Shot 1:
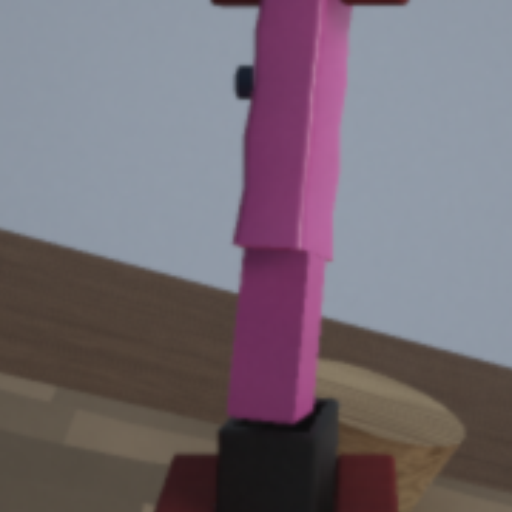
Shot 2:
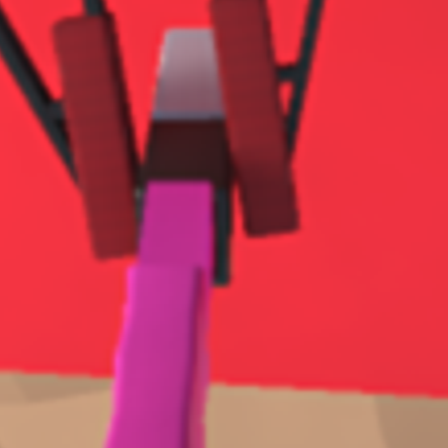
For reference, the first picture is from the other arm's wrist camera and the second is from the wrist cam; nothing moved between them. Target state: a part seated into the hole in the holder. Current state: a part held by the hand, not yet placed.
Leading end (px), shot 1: (271, 414)
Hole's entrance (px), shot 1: (282, 412)
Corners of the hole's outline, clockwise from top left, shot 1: (261, 395), (324, 401), (306, 431), (235, 425)
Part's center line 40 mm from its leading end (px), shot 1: (306, 41)
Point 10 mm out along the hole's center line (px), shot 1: (285, 320)
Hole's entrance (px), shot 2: (183, 241)
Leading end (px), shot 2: (182, 213)
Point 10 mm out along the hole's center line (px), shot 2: (178, 294)
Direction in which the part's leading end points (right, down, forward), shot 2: [0.04, -0.63, 0.77]
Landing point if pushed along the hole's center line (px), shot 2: (182, 207)
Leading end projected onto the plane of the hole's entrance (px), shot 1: (271, 426)
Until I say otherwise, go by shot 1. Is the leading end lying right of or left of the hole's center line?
Left
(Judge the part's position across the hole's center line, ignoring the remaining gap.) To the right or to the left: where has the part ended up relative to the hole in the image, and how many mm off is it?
To the left, 1.1 mm
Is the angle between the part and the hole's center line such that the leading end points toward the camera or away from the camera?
Toward
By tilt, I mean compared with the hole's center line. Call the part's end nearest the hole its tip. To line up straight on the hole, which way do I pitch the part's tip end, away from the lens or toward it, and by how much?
Away from the lens, 10°
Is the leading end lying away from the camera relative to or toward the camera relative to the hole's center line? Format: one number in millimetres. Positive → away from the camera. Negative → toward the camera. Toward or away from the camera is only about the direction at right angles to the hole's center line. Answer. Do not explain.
-4.4
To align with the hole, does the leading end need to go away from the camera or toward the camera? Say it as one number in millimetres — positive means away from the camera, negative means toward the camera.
4.4
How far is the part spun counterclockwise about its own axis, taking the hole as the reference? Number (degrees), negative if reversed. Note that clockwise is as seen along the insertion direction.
0
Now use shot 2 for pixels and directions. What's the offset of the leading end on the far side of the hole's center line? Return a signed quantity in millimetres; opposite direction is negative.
-4.5
